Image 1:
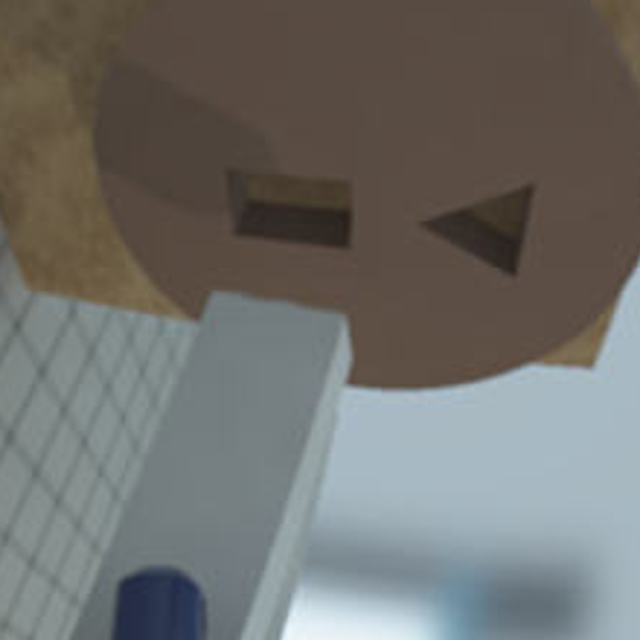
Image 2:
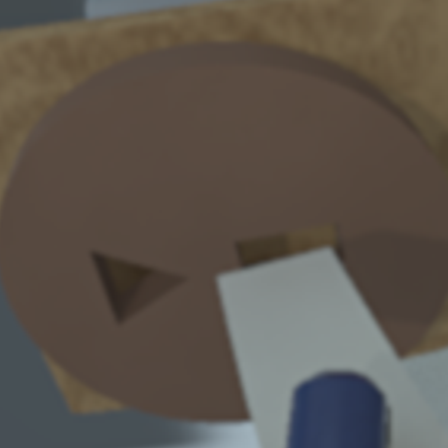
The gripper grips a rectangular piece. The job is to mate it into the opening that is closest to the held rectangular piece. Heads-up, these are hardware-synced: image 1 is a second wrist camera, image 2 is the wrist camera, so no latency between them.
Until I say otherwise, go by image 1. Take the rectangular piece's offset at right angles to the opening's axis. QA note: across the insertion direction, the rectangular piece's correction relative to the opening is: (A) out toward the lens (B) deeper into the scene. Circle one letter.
A
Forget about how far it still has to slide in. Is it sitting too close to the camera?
No
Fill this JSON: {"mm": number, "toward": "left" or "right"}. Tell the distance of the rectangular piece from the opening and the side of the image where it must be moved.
{"mm": 4, "toward": "left"}
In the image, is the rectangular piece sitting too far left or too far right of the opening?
Right
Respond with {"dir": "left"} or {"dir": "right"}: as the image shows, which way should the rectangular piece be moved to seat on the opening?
{"dir": "left"}
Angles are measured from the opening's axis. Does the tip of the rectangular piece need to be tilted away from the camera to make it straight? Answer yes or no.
yes
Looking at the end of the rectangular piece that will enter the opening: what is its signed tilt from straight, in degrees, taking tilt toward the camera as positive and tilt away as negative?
14.9°
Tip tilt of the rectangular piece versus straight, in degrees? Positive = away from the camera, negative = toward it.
-14.9°
